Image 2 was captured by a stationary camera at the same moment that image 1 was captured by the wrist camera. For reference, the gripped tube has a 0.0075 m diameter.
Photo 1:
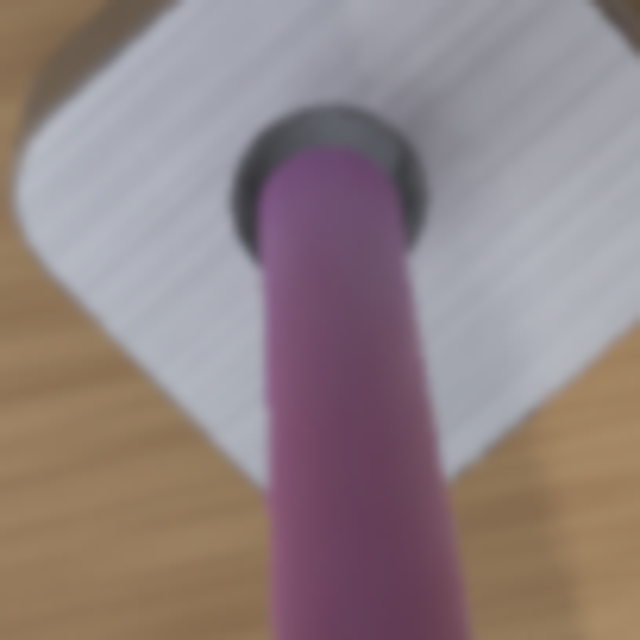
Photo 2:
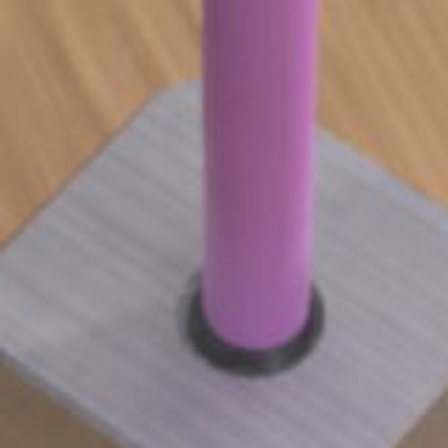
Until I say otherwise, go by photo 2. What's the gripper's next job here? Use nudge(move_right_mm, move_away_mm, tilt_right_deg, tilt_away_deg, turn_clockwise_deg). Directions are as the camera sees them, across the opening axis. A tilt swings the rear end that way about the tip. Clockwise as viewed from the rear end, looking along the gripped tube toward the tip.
nudge(-0.4, 0.0, 0, 0, 0)
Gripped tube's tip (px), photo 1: [329, 214]
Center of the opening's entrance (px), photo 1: [329, 200]
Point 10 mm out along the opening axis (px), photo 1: [335, 251]
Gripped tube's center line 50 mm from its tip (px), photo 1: [361, 533]
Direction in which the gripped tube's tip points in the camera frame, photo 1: [-0.03, -0.33, 0.94]
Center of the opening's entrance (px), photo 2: [250, 314]
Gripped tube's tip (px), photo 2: [255, 303]
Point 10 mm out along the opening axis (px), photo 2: [251, 233]
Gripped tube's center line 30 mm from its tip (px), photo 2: [258, 45]
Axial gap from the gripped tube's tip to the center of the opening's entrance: 1.3 mm
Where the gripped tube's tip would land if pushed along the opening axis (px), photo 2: [255, 314]
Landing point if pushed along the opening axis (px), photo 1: [328, 207]
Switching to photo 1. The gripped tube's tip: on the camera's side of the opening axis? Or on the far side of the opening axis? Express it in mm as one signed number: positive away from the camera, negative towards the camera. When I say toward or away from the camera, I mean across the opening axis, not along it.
0.4
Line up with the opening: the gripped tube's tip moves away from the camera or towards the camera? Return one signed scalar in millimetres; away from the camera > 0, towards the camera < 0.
-0.4
